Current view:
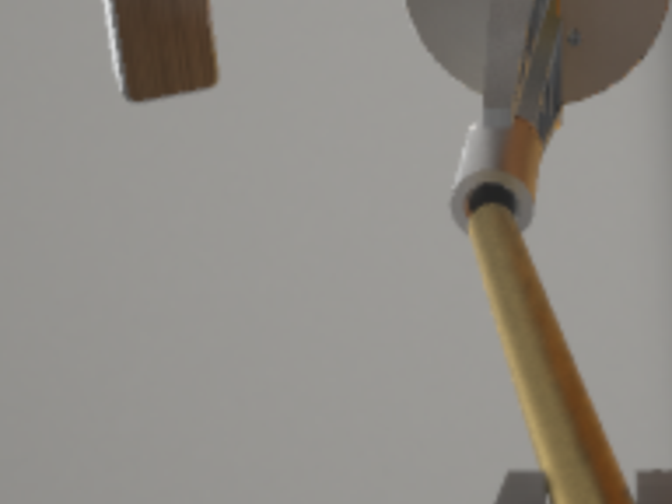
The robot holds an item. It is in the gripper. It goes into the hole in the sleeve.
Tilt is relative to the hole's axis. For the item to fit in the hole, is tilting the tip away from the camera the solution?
No
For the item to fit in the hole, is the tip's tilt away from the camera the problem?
Yes
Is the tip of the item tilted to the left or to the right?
The tip is tilted to the left.
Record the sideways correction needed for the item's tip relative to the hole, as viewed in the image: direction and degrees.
Right, 9.7°
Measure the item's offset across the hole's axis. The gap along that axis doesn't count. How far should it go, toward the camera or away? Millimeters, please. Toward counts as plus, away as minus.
-1.8 mm
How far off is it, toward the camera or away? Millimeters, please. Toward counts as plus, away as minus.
+1.8 mm
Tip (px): (492,226)
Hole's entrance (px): (492,207)
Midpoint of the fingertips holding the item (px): (590,488)
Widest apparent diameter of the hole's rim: 48 px
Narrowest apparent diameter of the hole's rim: 42 px
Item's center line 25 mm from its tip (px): (509,274)
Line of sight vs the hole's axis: 28.8°
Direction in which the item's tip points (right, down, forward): [-0.20, -0.21, 0.96]
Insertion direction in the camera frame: [0.01, -0.38, 0.93]
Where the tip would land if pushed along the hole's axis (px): (497,199)
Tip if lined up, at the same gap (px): (486,234)
